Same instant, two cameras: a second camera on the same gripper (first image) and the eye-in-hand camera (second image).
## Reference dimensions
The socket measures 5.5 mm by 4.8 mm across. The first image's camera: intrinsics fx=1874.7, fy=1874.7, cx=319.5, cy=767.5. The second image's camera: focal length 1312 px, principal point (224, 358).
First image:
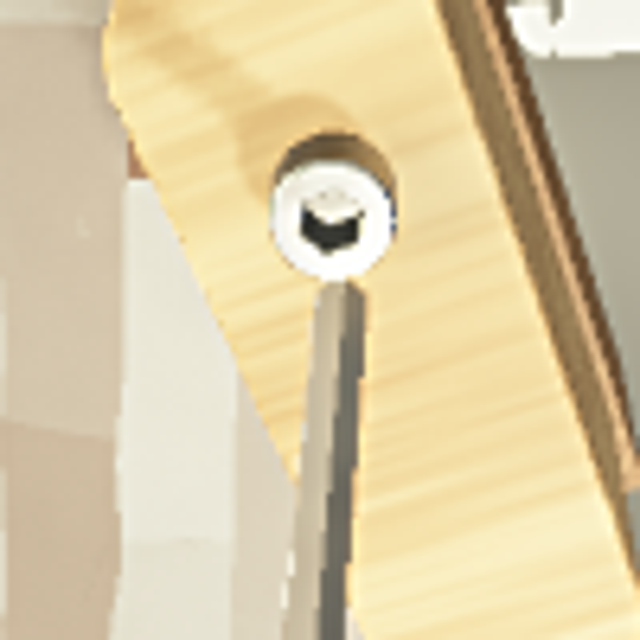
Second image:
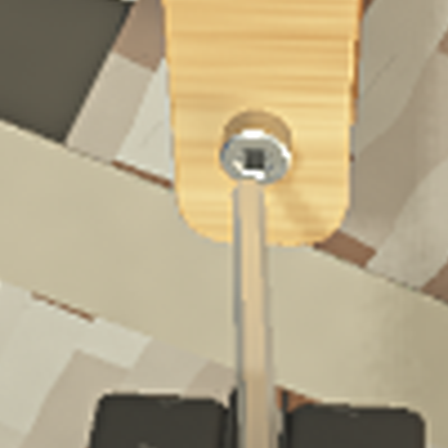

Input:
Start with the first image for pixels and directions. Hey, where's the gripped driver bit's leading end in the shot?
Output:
(341, 299)
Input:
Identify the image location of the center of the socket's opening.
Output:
(332, 223)
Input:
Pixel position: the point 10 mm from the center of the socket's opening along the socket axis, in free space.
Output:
(329, 281)
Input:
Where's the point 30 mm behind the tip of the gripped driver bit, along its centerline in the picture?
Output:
(317, 584)
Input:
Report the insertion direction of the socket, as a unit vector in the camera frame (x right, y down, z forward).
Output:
[0.03, -0.66, 0.75]
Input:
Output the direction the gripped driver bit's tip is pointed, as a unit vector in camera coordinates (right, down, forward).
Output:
[0.06, -0.80, 0.60]
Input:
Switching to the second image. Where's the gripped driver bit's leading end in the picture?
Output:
(248, 191)
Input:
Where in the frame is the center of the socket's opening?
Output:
(254, 161)
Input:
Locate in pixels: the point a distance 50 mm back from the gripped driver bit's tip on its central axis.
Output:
(256, 420)
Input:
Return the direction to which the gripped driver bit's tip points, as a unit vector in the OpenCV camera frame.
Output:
[0.00, -0.61, 0.79]
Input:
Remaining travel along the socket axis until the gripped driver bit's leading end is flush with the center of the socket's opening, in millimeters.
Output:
9 mm
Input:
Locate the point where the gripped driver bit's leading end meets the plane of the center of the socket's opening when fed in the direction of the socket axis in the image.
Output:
(253, 150)
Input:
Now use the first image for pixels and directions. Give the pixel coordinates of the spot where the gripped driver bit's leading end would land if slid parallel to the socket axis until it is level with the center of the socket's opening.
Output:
(343, 245)
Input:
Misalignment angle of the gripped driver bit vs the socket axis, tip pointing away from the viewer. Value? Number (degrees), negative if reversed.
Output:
-11
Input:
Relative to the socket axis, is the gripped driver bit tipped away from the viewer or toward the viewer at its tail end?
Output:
away
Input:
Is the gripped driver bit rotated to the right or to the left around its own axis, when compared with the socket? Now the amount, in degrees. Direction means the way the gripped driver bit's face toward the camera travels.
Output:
Can't tell exactly from this view: probably between 20 deg left and 8 deg right. A closer look or another angle would help.
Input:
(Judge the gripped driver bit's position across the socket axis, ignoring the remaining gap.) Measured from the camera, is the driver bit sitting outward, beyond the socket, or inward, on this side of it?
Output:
Outward
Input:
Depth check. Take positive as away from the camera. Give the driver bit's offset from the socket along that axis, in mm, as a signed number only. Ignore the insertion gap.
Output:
+2
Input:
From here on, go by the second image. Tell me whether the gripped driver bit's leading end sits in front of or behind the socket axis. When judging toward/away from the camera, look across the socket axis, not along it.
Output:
in front
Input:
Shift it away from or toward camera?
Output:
Away
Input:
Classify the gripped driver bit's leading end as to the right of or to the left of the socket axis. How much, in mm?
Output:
0 mm
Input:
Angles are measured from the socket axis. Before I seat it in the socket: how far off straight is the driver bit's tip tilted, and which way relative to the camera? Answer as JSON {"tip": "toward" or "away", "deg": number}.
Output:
{"tip": "away", "deg": 10}
